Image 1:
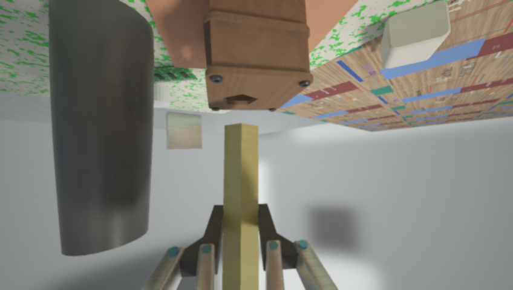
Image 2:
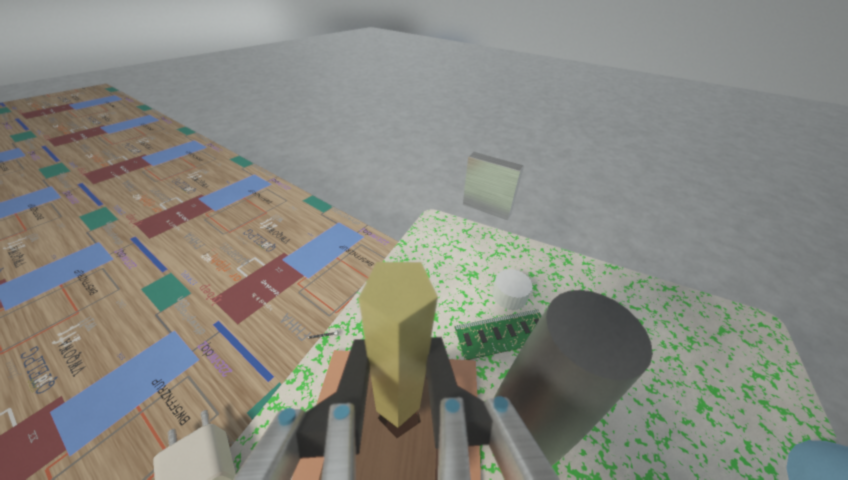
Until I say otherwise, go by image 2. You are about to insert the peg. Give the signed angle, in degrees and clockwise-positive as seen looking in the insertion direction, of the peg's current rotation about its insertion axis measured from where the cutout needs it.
-8°
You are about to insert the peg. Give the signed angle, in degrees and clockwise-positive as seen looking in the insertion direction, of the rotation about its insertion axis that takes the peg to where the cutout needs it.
+8°
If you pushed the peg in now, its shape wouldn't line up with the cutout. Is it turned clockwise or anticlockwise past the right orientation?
It's turned anticlockwise past it.
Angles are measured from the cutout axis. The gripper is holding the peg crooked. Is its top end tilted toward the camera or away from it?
toward
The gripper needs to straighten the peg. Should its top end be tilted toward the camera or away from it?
away
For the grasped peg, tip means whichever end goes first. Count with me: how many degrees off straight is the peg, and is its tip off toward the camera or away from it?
3 degrees, away from the camera.
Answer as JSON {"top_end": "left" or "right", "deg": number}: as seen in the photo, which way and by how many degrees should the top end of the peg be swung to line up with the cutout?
{"top_end": "left", "deg": 3}
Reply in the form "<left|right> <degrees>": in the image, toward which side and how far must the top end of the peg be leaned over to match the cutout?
left 3
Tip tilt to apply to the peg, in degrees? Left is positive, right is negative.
-3°
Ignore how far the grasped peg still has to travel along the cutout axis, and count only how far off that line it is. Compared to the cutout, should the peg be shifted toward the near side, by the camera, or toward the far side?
Toward the far side, 0.8 mm.
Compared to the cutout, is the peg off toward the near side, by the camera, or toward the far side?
Toward the near side, 0.8 mm.
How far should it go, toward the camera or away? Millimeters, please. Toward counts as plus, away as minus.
-0.8 mm
